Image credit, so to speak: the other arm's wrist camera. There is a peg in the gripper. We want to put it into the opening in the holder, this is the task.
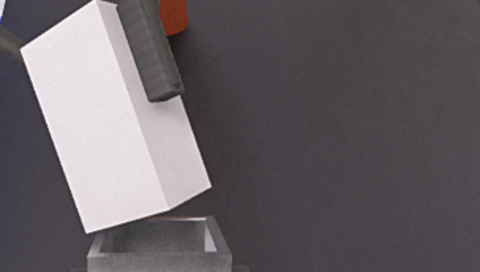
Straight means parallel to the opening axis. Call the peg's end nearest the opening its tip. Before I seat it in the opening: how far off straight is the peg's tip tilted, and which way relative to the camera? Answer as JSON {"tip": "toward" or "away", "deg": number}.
{"tip": "toward", "deg": 10}
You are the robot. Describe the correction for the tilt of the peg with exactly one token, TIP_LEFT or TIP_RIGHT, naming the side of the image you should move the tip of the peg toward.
TIP_LEFT
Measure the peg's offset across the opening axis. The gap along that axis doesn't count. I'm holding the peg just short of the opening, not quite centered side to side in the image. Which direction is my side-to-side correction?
Rightward.
